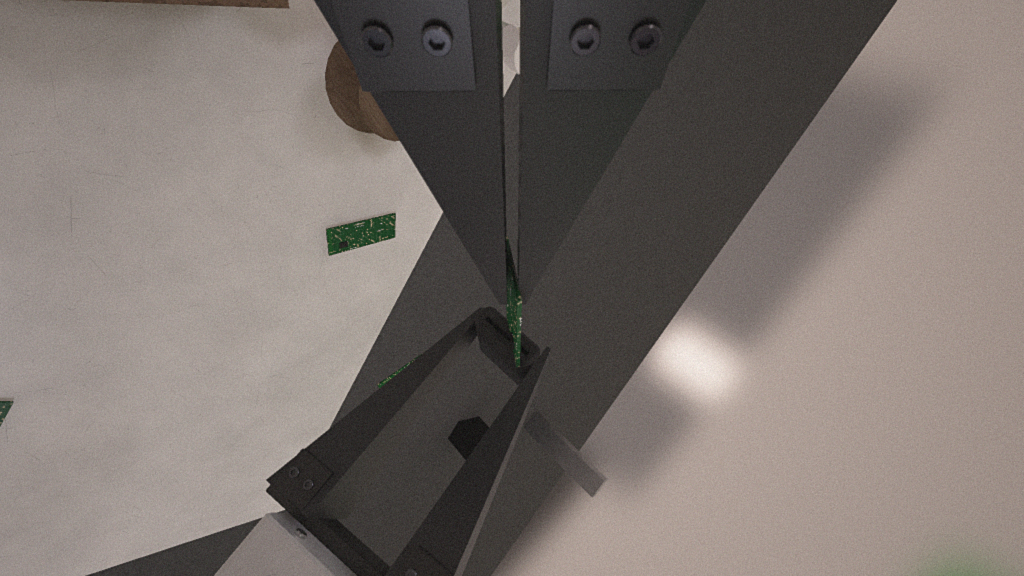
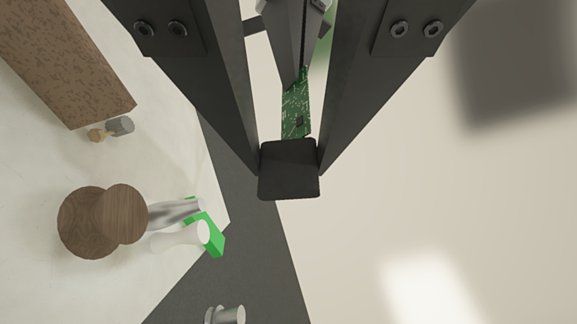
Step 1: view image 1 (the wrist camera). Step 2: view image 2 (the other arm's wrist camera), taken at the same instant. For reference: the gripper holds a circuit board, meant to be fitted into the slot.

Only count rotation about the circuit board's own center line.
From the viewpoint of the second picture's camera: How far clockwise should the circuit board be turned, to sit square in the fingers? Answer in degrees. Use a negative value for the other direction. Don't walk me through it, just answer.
-10
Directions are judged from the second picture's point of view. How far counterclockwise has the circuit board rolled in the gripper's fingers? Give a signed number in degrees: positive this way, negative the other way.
-10
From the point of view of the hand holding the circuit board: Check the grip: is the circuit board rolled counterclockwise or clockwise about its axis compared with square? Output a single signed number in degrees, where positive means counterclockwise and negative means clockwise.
+10
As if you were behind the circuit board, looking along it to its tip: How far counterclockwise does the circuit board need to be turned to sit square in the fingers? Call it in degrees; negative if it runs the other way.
-10
